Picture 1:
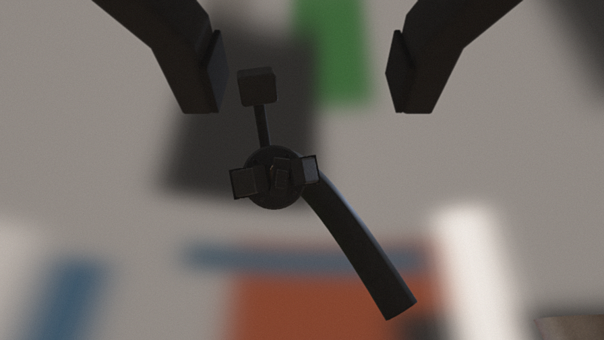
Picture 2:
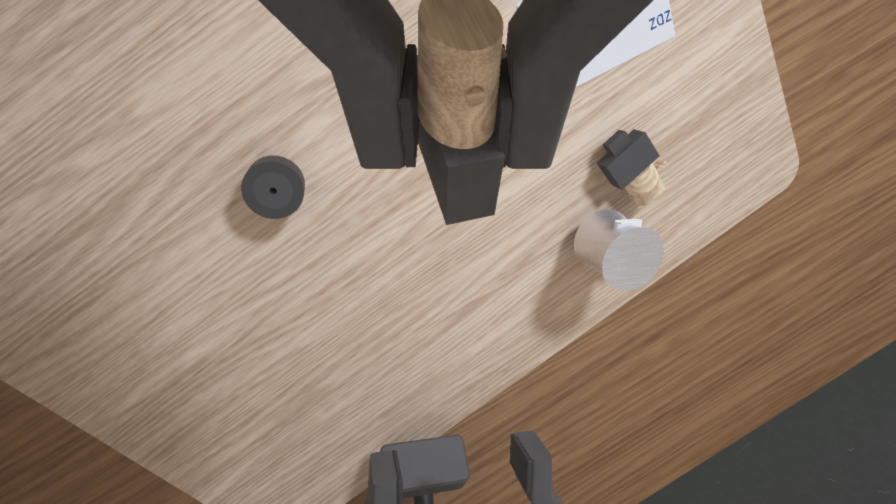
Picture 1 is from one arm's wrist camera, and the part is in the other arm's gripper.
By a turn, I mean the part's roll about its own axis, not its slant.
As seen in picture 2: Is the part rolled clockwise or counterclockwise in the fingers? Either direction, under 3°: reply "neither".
Counterclockwise
